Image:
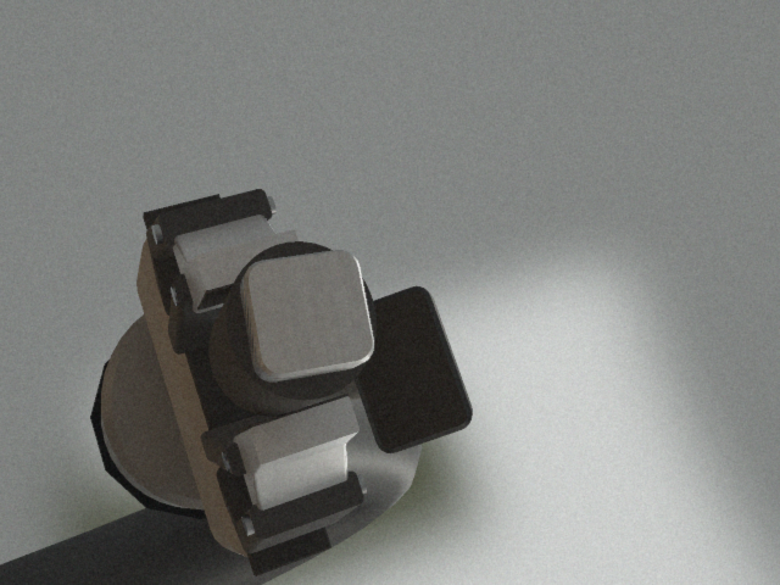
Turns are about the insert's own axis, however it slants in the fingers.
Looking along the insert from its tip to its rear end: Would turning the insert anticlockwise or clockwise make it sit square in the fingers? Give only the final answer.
Anticlockwise
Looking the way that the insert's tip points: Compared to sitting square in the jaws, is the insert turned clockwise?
No
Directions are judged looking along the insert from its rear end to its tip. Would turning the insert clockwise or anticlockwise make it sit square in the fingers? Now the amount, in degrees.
Clockwise, 7.6°
